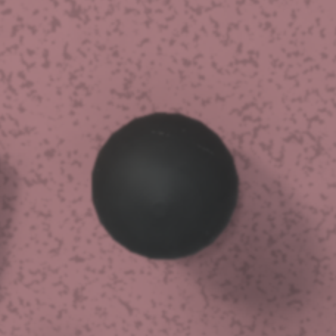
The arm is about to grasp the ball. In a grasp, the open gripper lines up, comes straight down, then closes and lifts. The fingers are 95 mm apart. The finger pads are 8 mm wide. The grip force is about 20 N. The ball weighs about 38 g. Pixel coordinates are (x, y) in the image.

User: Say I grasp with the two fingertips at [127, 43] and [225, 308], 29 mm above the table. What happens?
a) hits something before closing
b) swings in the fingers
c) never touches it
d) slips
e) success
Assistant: e
